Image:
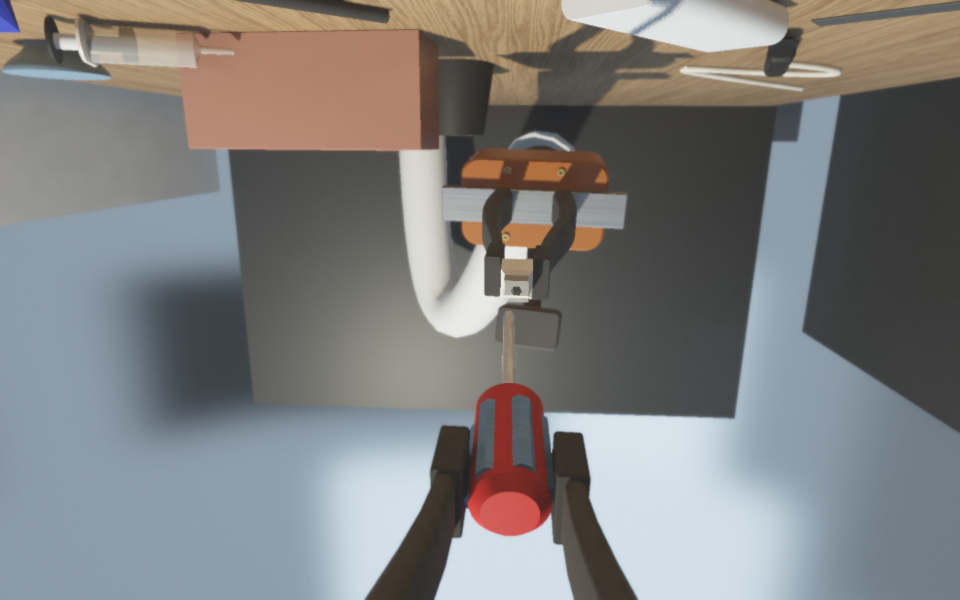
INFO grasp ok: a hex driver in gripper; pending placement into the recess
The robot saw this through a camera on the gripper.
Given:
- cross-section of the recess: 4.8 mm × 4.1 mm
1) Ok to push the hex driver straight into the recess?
Not yet. Turn the hex driver 4° clockwise, as seen from its tail end. Move the hex driver 2.6 mm to the right and 1.5 mm toward the viewer. Then guide it straight in.
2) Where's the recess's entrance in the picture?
(516, 291)
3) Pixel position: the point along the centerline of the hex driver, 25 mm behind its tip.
(508, 346)
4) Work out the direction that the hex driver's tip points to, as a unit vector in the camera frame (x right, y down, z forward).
[0.04, -0.43, 0.90]
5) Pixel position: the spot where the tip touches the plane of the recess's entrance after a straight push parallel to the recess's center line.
(510, 294)
